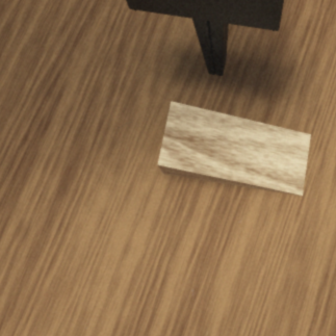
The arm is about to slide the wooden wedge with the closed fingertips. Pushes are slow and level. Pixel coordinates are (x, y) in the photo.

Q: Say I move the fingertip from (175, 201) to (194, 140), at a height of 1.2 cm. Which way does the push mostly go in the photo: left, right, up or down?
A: up

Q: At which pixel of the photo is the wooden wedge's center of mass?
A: (218, 148)

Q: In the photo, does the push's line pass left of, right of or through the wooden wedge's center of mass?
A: Left of it

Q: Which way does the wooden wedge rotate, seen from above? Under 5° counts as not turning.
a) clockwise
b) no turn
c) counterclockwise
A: a
